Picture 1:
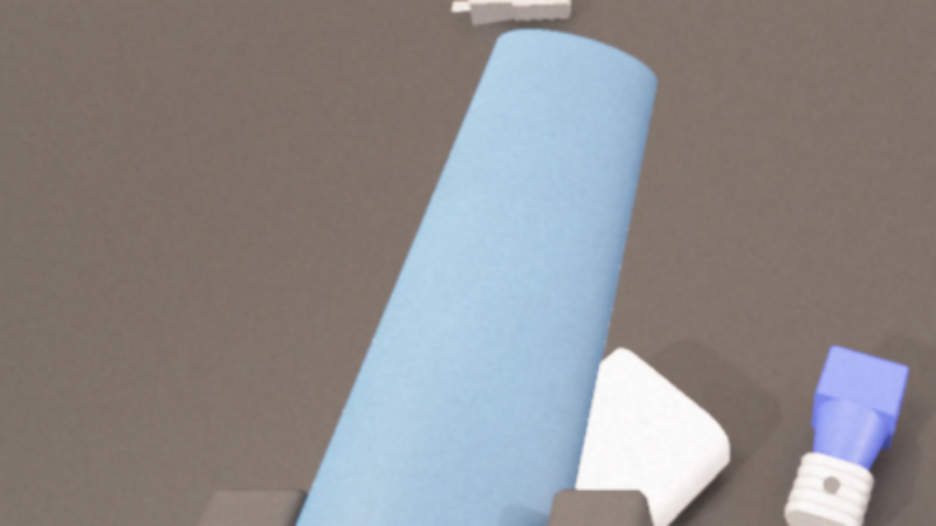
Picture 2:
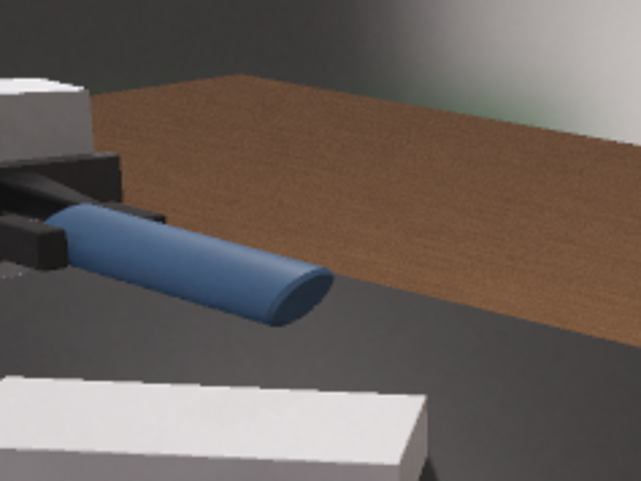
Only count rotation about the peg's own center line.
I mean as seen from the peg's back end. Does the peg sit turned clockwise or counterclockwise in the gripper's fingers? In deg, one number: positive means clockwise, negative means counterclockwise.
20
